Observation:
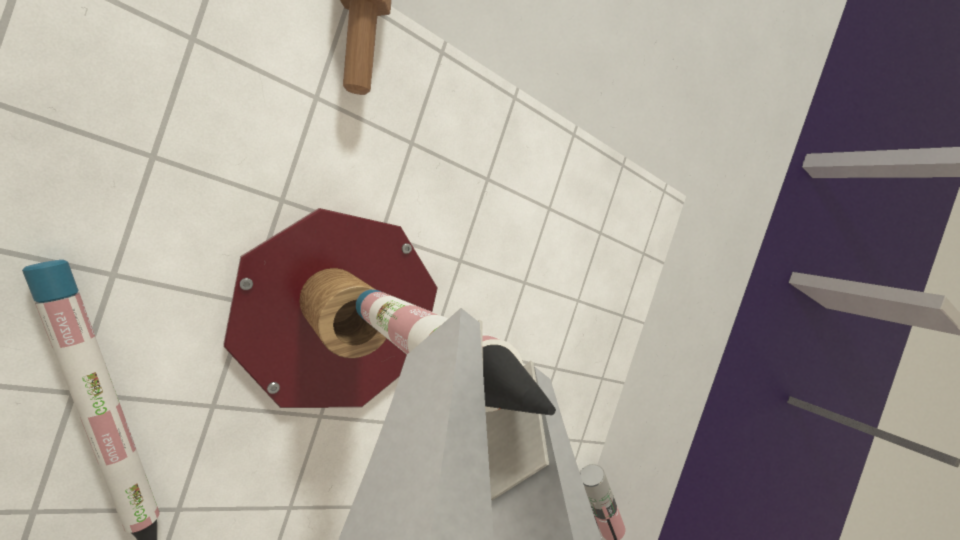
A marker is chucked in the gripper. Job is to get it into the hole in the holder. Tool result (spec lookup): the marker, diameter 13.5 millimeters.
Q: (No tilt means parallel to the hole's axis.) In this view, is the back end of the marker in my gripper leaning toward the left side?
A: Yes
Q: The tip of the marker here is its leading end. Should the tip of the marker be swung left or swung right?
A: It should be swung left.
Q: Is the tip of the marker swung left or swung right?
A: It's swung right.
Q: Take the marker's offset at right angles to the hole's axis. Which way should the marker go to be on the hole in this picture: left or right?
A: left
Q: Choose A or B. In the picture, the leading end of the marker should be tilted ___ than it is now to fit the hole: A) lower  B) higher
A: B
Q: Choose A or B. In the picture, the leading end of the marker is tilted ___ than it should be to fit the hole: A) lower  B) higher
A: A
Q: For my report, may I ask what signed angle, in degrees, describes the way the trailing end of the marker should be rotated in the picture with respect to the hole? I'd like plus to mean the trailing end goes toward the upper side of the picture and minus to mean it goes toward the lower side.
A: -8.2°
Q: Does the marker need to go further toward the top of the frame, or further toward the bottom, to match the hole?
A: Further toward the bottom
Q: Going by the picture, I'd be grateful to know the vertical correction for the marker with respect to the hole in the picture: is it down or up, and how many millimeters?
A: Down, 8 mm
